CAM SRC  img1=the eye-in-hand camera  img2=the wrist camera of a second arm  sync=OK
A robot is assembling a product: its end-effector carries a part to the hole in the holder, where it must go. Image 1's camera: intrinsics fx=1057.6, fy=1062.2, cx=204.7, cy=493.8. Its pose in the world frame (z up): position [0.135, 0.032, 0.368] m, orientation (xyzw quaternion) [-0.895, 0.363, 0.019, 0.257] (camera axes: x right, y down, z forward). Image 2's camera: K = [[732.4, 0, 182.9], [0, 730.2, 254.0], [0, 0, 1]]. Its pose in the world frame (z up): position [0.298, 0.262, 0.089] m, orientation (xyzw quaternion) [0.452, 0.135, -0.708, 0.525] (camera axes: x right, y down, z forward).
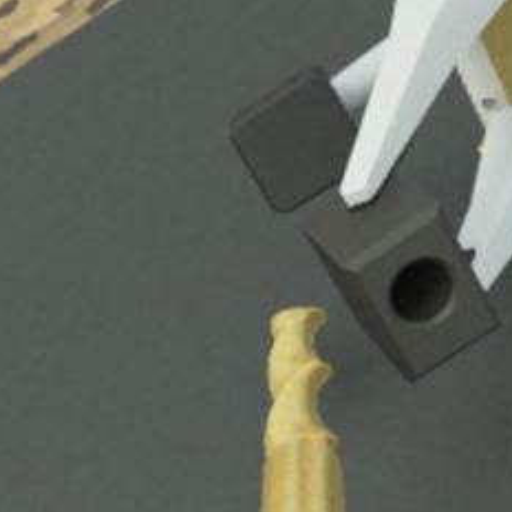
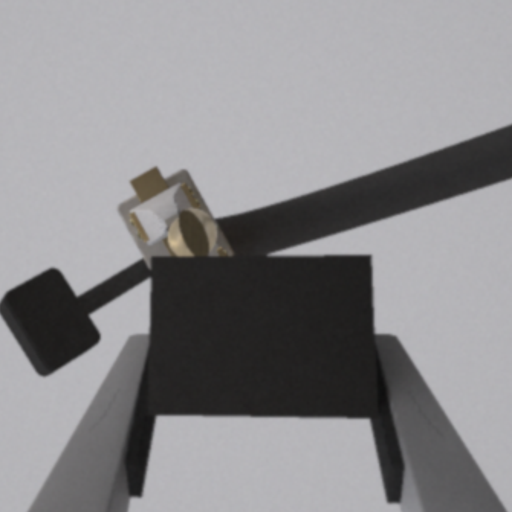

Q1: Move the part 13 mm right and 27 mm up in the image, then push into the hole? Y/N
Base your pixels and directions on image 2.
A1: No. That move goes the wrong way. Swing the part's rear end 7° right and 12° down in the image, pivoting on its leading end. Shift the part 13 mm right and 27 mm down in the image. Then push it straight in.
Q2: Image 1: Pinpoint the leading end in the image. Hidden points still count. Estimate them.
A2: (299, 320)
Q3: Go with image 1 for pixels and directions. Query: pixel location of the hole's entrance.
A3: (423, 293)
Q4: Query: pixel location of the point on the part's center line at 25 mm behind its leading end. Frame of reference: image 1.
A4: (300, 362)
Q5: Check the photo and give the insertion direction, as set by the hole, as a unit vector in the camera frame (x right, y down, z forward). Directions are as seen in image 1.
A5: [-0.16, -0.47, 0.87]
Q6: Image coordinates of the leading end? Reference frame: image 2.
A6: (194, 234)
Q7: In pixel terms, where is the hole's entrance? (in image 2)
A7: (253, 351)
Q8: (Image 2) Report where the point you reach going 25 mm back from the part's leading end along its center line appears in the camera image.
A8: (191, 236)
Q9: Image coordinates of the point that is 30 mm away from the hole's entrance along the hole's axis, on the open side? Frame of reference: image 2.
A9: (255, 359)
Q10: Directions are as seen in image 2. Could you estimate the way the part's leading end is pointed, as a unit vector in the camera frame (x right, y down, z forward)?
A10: [0.01, 0.01, -1.00]
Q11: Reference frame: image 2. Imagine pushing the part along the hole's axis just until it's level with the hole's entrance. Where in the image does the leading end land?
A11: (192, 230)
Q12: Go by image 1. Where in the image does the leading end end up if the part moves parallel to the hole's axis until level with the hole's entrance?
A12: (294, 314)
